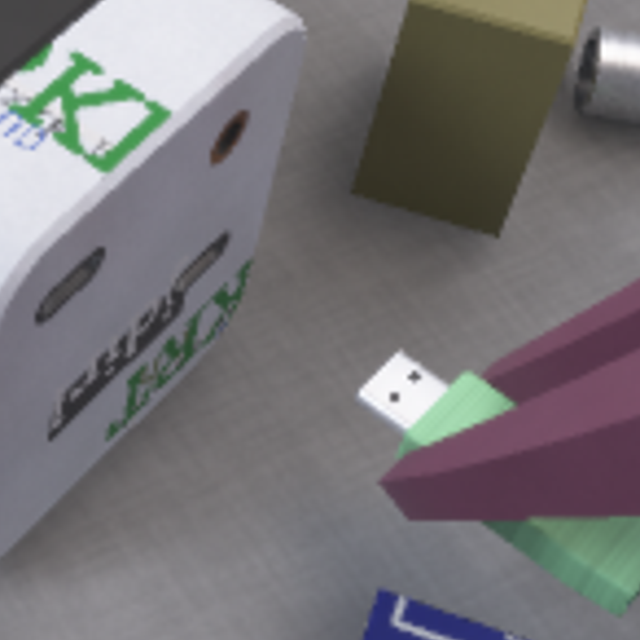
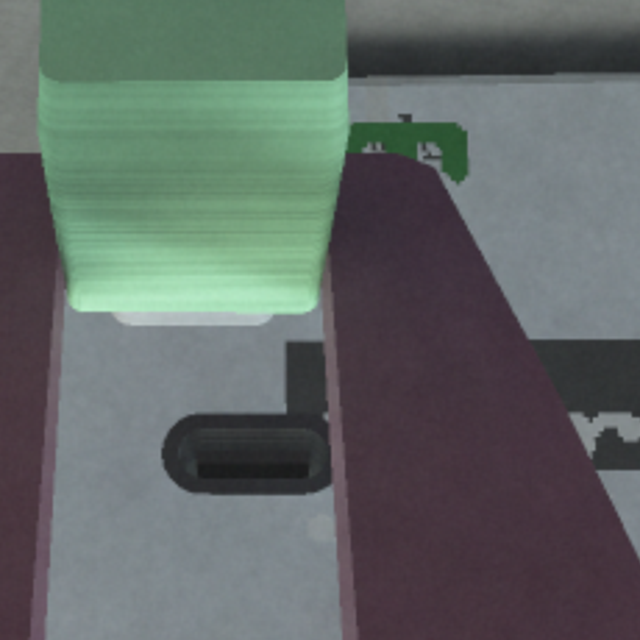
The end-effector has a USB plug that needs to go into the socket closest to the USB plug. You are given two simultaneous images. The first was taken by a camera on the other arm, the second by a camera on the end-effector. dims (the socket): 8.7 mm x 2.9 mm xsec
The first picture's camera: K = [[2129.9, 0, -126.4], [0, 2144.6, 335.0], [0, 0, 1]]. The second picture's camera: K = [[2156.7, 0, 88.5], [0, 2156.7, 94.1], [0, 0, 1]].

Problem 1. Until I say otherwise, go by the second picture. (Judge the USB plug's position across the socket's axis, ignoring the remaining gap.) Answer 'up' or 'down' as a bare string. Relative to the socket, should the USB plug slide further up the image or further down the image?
down

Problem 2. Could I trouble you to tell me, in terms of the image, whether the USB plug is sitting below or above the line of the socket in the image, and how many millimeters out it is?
Above, 3 mm

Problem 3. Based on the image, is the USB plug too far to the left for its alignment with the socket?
Yes

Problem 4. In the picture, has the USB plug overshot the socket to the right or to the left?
It has overshot to the left.

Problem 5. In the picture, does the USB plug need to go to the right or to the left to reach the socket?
It needs to go to the right.

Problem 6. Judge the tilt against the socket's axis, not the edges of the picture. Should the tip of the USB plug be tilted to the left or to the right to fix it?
The tip should be tilted to the right.

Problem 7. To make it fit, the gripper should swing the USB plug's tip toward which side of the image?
Right

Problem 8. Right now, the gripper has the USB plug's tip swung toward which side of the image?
Left
